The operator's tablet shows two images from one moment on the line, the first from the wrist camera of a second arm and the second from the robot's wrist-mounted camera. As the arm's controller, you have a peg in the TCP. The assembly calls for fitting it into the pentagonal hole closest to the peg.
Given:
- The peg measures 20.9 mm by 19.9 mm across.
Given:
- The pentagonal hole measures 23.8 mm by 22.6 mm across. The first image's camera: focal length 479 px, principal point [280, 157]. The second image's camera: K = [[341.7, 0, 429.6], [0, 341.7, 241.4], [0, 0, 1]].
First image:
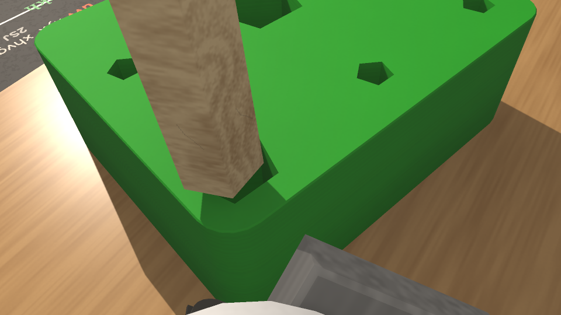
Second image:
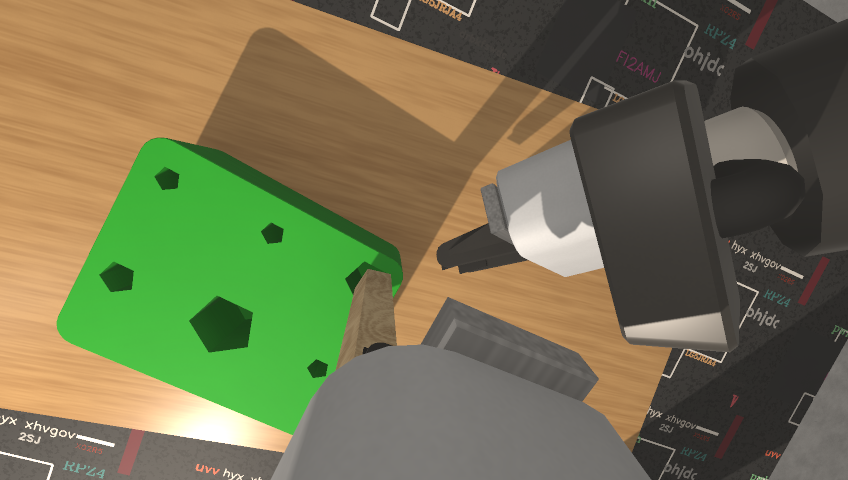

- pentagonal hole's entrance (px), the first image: [233, 166]
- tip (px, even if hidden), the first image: [221, 168]
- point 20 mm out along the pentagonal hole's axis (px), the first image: [223, 112]
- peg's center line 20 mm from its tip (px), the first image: [205, 113]
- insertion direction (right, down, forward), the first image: [0.04, 0.66, 0.75]
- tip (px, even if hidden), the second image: [375, 285]
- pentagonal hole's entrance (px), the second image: [367, 282]
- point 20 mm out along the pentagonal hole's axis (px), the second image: [364, 293]
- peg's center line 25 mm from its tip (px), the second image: [374, 302]
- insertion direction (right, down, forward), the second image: [-0.11, -0.15, 0.98]
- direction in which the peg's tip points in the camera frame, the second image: [-0.14, -0.20, 0.97]
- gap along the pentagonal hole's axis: 3.9 mm
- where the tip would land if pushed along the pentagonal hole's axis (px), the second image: [375, 284]
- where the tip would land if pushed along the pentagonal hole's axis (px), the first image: [223, 178]

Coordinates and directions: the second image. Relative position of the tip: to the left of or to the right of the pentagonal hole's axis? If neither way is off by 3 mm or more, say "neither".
right

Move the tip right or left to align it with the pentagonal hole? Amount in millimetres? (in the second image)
left, 4.7 mm

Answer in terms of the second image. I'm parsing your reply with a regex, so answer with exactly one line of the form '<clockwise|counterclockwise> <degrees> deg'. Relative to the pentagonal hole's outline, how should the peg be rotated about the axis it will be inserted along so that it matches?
clockwise 14 deg

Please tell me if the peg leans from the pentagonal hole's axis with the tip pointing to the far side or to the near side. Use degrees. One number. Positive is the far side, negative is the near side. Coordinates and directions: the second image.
-2

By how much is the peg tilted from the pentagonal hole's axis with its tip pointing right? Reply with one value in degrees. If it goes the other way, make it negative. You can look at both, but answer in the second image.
-2

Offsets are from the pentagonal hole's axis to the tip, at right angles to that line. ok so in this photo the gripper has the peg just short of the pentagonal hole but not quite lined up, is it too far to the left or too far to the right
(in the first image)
too far to the left
